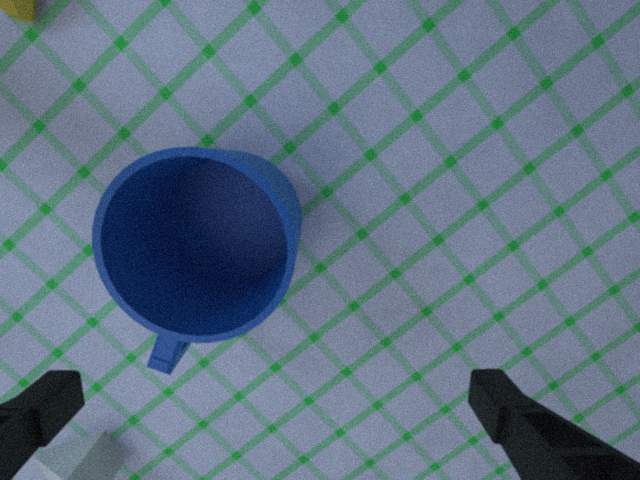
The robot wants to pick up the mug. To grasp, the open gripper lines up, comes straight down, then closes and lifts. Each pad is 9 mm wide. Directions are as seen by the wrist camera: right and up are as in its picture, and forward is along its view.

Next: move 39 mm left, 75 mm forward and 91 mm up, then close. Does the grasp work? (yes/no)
no
